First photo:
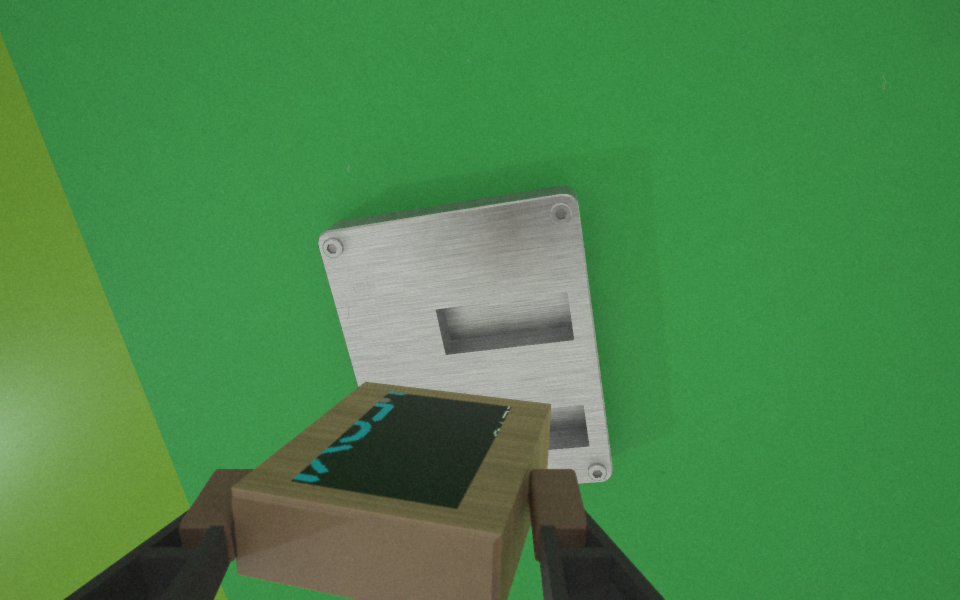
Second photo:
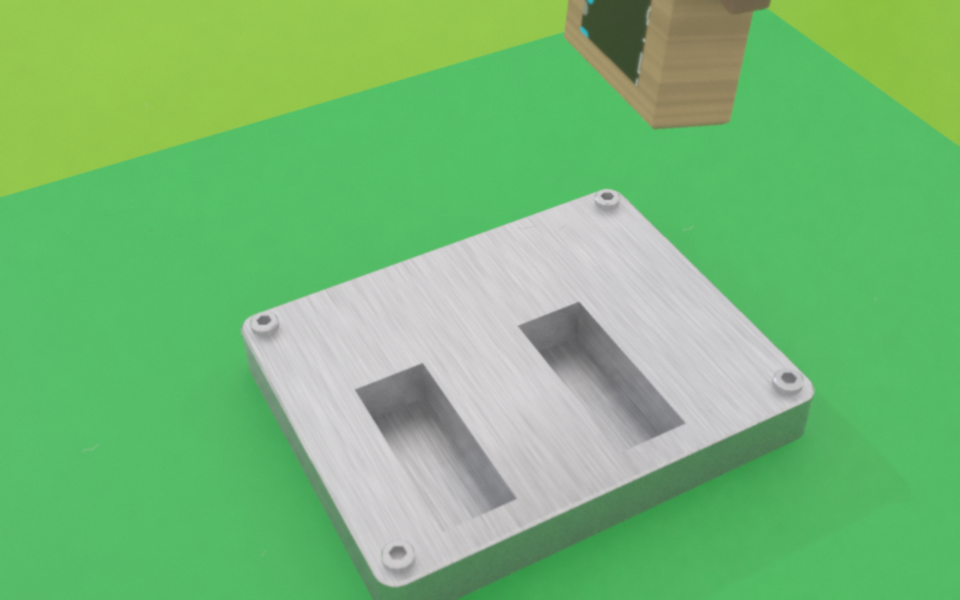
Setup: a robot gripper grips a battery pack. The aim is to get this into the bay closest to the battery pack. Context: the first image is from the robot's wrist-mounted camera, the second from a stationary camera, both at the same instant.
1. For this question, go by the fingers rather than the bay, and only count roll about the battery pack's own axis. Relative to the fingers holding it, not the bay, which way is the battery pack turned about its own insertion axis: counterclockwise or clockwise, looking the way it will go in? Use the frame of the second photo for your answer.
Clockwise
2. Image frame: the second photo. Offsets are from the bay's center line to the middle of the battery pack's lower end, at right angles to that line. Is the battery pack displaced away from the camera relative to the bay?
Yes
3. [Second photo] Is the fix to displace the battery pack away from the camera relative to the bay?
No
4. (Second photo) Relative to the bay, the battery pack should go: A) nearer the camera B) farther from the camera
A
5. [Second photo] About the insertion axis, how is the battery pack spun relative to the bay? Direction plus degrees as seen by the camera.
CW 10°
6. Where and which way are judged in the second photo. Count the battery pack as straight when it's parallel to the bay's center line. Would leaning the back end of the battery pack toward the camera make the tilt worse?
No
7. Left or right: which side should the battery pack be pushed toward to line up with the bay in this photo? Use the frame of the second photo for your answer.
left
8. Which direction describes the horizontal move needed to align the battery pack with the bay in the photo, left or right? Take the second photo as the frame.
Left
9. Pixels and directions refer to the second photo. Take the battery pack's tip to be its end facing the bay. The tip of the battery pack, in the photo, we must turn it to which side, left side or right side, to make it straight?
right
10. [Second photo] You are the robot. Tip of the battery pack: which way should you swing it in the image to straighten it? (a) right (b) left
a
